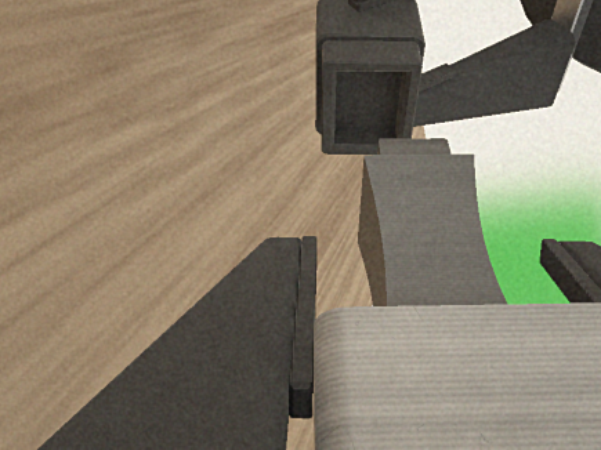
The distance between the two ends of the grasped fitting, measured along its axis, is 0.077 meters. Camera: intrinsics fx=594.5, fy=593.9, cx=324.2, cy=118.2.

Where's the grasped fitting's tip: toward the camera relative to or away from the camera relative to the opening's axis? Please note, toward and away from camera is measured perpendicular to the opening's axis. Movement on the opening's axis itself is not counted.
Toward
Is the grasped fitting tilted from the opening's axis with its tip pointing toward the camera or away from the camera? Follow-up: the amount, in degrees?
Away, 1°
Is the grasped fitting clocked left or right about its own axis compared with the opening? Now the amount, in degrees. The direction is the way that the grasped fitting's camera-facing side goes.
0°
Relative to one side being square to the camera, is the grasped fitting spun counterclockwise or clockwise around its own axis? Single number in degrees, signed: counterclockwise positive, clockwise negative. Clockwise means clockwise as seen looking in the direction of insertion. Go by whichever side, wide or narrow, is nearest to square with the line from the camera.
-13
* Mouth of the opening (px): (368, 112)
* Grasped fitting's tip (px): (406, 174)
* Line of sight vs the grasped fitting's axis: 47°
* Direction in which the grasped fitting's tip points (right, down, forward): [-0.02, -0.66, 0.75]
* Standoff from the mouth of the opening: 23 mm
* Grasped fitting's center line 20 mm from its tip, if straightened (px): (418, 267)
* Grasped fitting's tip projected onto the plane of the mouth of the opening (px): (396, 92)
